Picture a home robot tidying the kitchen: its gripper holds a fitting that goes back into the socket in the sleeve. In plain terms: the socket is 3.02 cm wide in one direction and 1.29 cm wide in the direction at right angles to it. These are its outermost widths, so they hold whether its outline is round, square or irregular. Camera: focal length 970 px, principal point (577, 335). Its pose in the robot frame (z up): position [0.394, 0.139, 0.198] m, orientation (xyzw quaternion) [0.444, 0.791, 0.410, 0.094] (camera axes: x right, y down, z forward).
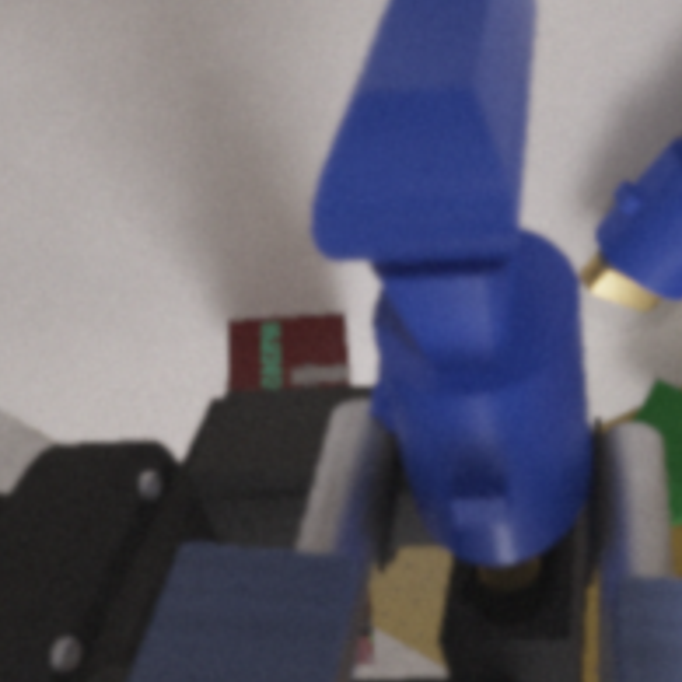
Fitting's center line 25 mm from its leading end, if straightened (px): (491, 410)
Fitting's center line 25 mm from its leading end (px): (494, 412)
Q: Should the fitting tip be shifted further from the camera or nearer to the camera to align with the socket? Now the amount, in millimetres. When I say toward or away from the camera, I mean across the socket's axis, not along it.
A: 2.3 mm nearer
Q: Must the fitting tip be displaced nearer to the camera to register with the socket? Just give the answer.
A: Yes
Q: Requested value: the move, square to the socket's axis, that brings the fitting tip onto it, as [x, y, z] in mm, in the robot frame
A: [-0.3, -0.3, 2.3]
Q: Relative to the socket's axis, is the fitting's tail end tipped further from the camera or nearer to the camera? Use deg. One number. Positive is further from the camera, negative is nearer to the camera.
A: -1.3
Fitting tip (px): (512, 522)
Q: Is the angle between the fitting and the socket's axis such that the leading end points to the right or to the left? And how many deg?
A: 1.0 deg left
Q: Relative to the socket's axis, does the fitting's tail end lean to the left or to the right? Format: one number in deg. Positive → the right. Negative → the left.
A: 1.0
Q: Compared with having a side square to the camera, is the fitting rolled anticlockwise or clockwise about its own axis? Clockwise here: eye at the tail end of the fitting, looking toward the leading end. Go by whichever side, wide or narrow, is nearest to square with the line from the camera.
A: Clockwise
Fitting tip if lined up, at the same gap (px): (514, 533)
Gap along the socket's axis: 0.9 mm
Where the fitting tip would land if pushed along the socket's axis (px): (512, 526)
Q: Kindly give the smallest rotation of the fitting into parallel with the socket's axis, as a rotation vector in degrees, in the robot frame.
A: [1, -1, 1]
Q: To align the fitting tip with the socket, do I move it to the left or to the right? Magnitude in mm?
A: 0.0 mm
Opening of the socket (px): (515, 537)
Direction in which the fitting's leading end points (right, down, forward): [0.06, 0.75, 0.65]
